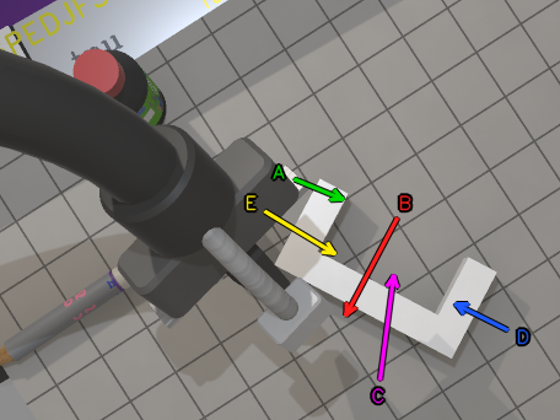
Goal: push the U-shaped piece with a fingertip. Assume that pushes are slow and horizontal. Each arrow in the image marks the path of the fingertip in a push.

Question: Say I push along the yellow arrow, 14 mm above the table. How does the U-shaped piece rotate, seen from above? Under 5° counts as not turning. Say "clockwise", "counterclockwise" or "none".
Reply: none
